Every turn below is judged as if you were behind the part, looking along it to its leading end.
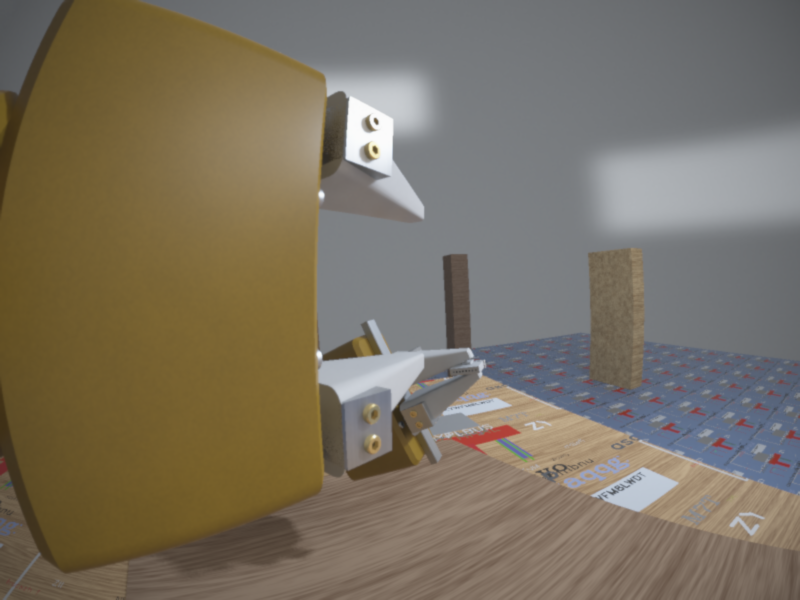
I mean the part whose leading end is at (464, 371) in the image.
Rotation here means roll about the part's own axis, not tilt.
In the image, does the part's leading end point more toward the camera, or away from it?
Toward
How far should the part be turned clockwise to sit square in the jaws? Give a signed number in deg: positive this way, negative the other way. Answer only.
17
